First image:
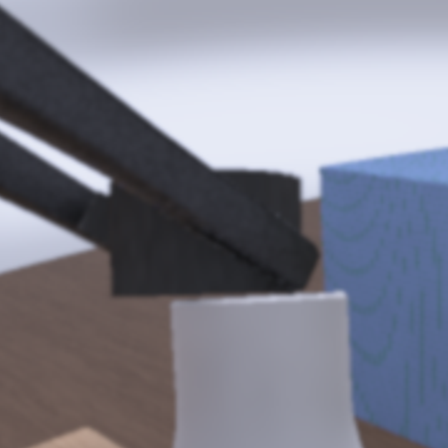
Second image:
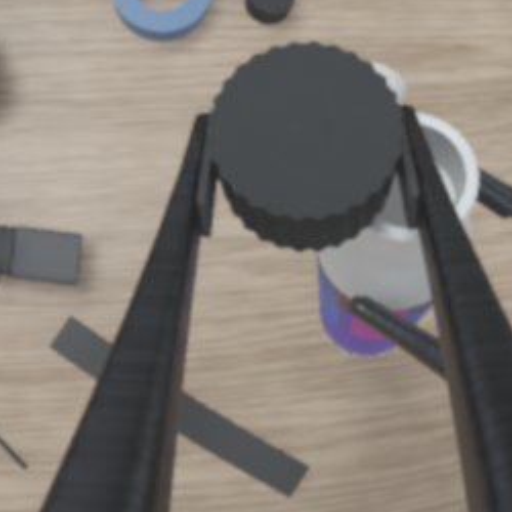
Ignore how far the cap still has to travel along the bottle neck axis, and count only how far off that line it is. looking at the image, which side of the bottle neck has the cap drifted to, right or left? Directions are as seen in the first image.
left

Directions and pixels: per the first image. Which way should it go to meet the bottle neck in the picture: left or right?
Right

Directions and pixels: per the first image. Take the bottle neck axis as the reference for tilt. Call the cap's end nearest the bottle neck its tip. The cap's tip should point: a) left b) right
b

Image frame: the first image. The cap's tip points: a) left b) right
a

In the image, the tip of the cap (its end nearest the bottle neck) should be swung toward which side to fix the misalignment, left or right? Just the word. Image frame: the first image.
right

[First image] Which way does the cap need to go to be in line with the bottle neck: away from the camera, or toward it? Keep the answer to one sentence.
It needs to go toward the camera.
